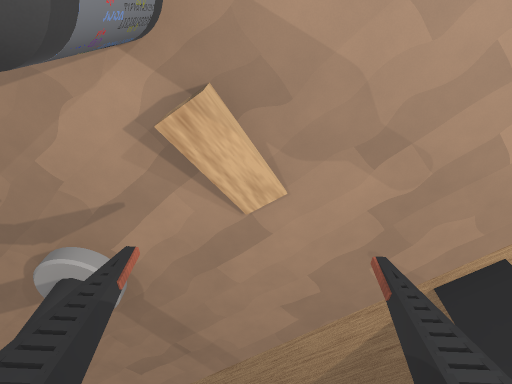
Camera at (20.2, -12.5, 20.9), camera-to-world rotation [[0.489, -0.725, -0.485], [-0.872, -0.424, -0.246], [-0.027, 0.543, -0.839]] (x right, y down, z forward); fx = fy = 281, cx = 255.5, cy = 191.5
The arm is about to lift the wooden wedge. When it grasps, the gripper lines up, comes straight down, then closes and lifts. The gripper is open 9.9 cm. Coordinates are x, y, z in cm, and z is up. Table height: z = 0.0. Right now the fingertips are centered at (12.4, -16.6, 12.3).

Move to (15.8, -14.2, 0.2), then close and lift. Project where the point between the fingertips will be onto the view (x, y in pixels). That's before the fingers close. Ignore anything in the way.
(254, 88)

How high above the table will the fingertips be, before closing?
0.2 cm

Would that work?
No

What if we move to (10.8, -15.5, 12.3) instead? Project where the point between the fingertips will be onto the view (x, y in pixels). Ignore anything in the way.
(216, 267)

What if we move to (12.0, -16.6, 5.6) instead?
(255, 181)

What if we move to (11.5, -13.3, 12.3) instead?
(175, 238)

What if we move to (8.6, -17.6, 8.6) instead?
(240, 255)

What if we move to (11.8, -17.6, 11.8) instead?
(268, 263)

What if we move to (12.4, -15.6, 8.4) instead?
(241, 195)

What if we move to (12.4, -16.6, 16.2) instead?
(251, 348)

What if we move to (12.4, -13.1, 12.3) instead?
(178, 222)
